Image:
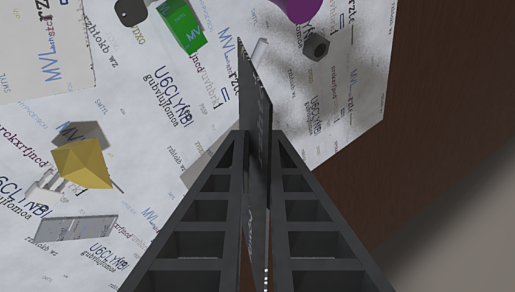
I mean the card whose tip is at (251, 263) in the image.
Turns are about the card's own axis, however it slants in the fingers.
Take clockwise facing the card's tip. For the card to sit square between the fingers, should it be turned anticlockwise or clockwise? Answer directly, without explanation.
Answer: Anticlockwise
